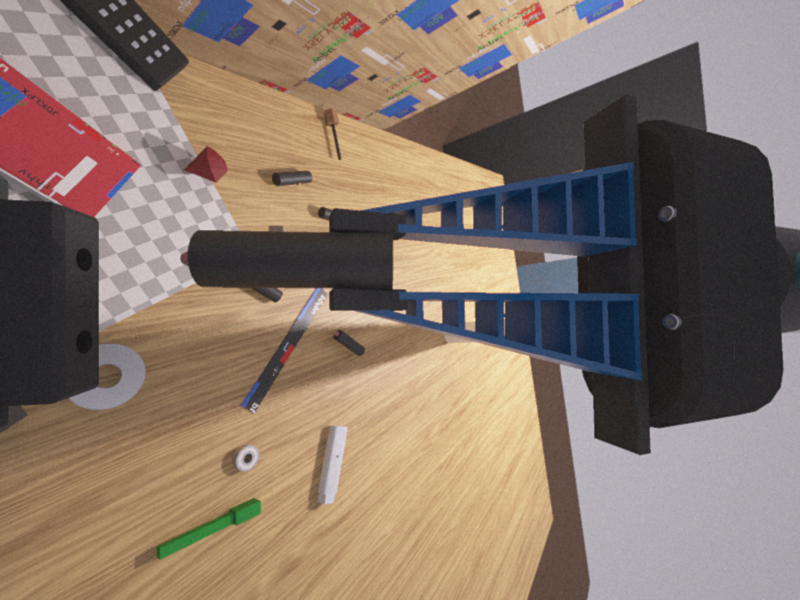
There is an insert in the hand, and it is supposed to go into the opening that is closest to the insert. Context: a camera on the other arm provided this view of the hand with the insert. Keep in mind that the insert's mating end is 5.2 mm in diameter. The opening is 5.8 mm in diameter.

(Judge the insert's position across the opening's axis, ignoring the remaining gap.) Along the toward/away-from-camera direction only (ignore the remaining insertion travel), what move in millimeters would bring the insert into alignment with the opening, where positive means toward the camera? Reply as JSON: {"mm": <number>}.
{"mm": -2.9}

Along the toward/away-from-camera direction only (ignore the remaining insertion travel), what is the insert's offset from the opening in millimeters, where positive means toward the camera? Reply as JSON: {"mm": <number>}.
{"mm": 2.9}

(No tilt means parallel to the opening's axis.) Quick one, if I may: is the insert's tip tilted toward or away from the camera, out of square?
Away

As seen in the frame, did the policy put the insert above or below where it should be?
Above

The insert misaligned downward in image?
No

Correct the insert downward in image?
Yes
